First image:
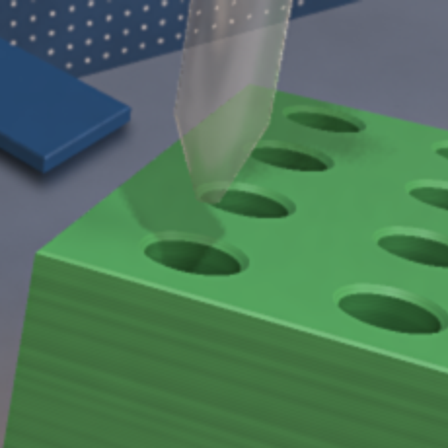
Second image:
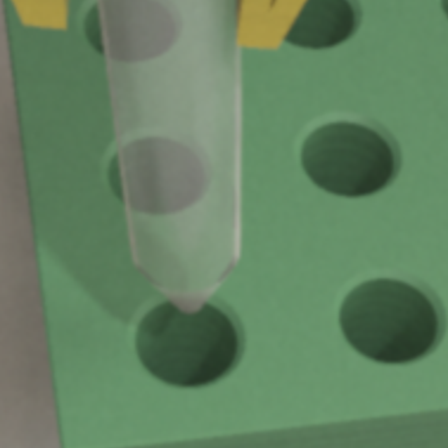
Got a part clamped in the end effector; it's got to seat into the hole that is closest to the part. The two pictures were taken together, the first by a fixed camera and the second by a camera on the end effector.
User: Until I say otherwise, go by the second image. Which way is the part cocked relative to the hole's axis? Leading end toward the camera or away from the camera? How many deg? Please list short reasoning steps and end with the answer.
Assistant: Leading end at [189, 302]
50 mm back along its center line: [173, 54]
If it were straight, that would be at [199, 54]
The difference has a component of 0.4 px toward the camera
At about 6.6 px/mm, that's 0.4 / 6.6 = 0.1 mm
Its tail end leans asin(0.1 / 50) = 0° that way
Answer: 0 degrees
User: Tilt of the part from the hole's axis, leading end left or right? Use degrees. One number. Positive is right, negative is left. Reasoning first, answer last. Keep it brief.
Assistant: Leading end at [189, 302]
50 mm back along its center line: [173, 54]
If it were straight, that would be at [199, 54]
The difference has a component of 26.3 px left
At about 8.73 px/mm, that's 26.3 / 8.73 = 3.0 mm
Its tail end leans asin(3.0 / 50) = 3° that way, so its leading end points right
Answer: 3
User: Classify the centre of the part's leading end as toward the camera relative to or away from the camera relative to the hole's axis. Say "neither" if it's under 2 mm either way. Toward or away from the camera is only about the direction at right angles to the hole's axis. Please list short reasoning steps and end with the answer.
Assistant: The second image: leading end at [189, 302], hole at [186, 337]
The first image: leading end at [207, 199], hole at [193, 252]
Let g be the gap along the axis, d the offset away from the second image's camera, and s the offset to the right in the second image
s ≈ 0.2 mm
In the second image it looks 5.4 mm out along the axis: 0.54 g + 0.84 d = 5.4
In the first image it looks 9.1 mm out along the axis: 0.94 g + 0.32 d - 0.14 s = 9.1
Solving: g = 9.6 mm, d = 0.2 mm
Answer: neither
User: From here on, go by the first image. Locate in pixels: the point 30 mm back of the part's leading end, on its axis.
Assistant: [238, 17]
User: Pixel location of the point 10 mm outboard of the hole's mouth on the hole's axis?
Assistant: [206, 197]
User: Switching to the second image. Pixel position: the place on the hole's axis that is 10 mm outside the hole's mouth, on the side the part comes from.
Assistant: [188, 302]
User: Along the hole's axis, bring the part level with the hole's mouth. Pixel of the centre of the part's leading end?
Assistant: [187, 336]
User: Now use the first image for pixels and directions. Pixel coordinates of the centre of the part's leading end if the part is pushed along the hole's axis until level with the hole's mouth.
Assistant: [195, 252]
